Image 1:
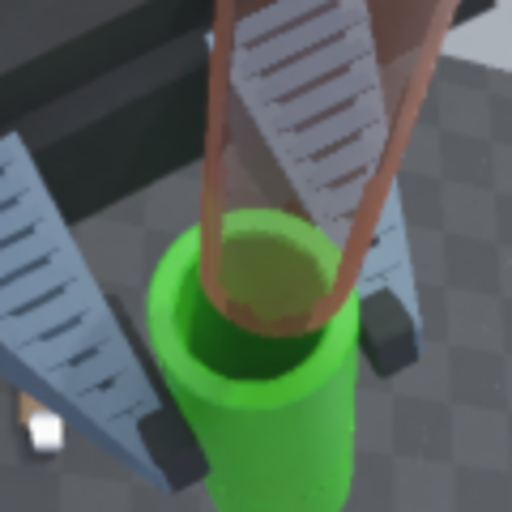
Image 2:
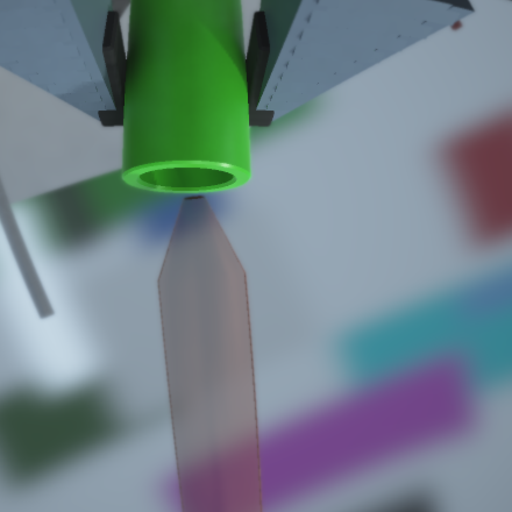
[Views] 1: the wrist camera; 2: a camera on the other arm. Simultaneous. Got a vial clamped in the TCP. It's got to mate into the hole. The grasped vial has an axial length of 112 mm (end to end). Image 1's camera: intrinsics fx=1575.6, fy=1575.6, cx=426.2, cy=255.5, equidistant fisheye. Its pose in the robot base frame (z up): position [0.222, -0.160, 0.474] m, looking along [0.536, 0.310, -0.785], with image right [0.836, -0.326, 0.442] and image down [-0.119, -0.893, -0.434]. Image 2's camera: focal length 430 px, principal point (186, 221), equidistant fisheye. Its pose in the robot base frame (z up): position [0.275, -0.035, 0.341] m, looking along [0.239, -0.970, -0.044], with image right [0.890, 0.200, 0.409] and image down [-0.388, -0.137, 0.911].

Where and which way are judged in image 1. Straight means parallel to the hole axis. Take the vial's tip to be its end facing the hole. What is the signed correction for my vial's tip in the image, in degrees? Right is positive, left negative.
6°
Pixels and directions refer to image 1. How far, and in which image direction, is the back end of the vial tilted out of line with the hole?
6° to the right
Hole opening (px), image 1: (252, 306)
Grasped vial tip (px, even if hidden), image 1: (269, 304)
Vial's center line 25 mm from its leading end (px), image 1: (287, 217)
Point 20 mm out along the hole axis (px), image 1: (241, 240)
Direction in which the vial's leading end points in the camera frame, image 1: [-0.16, 0.34, 0.93]
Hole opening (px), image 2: (186, 180)
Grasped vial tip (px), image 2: (194, 197)
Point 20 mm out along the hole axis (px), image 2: (186, 295)
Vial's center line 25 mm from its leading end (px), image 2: (207, 337)
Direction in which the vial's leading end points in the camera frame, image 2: [-0.09, -0.99, 0.09]
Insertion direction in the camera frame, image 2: [0.00, -0.99, 0.14]
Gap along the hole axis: 2.8 mm
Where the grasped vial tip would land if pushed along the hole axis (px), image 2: (194, 182)
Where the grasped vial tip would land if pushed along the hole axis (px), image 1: (270, 312)
